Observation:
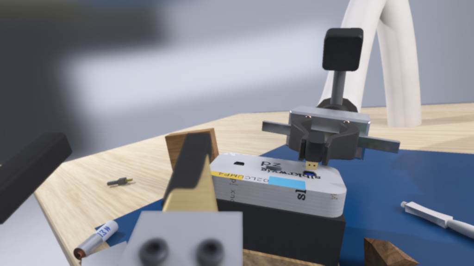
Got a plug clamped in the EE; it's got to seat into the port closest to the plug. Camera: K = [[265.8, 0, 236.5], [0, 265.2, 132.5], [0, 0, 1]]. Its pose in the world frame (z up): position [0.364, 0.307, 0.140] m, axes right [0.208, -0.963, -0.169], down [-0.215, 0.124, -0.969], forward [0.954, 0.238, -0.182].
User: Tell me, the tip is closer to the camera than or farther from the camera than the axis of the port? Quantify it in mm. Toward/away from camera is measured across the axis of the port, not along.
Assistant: Can't tell exactly from this view: probably between 10.0 mm closer and 0.0 mm. I'd look again from closer, or from another side.
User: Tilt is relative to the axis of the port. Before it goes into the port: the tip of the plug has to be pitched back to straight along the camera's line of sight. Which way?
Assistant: Toward the lens
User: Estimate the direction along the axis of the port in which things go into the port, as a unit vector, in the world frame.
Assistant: [0.00, 0.24, -0.97]
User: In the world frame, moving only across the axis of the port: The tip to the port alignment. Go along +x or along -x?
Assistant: +x
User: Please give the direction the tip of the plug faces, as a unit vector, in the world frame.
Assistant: [0.53, 0.19, -0.83]
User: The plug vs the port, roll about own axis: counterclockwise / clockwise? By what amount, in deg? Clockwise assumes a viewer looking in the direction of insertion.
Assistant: Hard to tell from this view: somewhere between 30° clockwise and 13° counterclockwise. A closer look or another angle would help.
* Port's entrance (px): [309, 173]
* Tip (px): [311, 166]
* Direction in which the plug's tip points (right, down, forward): [0.07, 0.71, 0.70]
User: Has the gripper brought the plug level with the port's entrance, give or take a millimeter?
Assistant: No
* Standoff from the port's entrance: 7.9 mm
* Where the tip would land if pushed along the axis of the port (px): [309, 175]
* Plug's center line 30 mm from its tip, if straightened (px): [316, 128]
